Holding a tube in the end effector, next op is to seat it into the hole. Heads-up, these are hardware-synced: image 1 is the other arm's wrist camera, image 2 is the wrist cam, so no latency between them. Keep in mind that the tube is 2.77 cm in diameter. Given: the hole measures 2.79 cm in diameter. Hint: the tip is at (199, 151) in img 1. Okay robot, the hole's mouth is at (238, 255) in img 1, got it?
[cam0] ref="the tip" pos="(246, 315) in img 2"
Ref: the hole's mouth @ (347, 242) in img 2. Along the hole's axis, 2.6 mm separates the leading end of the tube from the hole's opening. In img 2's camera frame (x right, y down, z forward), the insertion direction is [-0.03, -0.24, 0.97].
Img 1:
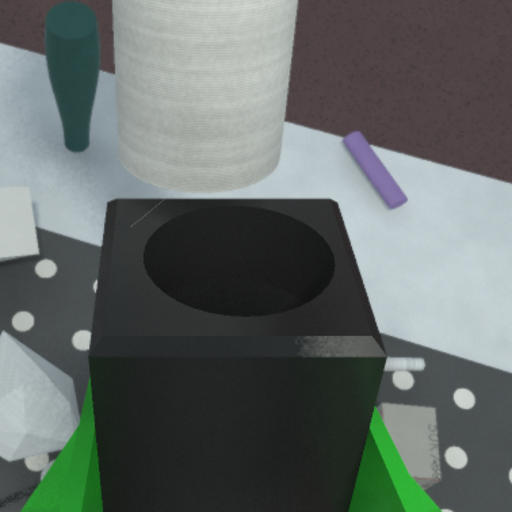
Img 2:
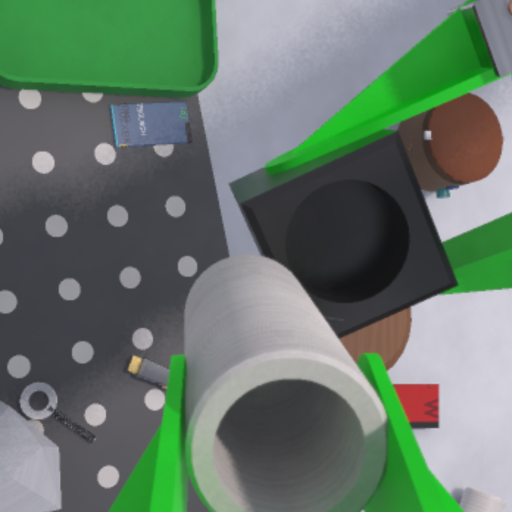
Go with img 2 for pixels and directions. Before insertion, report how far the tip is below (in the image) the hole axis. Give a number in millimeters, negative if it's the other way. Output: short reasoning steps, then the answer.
Tip at (246, 315), hole at (347, 242)
Gap along the axis ≈ 2.6 mm
Pushed straight in, it lands at (245, 312)
Its miss has a component of 69.7 px down in the image
Scale that way ≈ 4.35 px/mm
Offset = 69.7 / 4.35 = 16.0 mm
Answer: 16.0
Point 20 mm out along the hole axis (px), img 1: (247, 128)
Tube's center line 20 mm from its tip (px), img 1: (203, 33)
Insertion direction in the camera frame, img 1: [0.00, 0.76, 0.65]
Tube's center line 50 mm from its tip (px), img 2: (268, 386)
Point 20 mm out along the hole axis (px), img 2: (367, 258)
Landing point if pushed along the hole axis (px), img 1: (198, 165)
